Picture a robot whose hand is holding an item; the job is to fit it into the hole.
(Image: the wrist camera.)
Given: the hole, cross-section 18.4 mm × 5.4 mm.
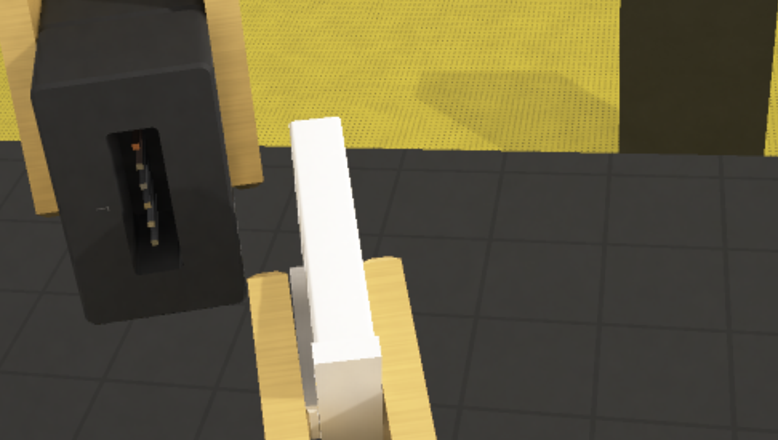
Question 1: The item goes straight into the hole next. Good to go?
No. Swing the item's tail end 3° right and 14° closer to the camera, pivoting on its leading end. Shift the item 18.1 mm left and 2.7 mm farther from the camera. Then slide it straight in.

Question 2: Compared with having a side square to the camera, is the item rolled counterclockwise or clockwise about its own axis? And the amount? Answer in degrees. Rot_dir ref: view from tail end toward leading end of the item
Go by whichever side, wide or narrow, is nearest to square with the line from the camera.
2° clockwise

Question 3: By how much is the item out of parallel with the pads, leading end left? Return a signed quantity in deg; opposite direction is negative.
-1

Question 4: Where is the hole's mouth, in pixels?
[145, 204]

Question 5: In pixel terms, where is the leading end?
[318, 177]

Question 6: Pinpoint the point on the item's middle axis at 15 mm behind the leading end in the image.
[334, 296]

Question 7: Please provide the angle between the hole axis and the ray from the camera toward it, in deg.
35

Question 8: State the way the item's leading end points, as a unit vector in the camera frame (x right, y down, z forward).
[-0.10, -0.74, 0.66]

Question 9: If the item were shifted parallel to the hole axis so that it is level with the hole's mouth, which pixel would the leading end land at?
[314, 160]

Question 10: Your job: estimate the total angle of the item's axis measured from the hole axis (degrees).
15

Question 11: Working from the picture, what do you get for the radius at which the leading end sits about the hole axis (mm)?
18.3
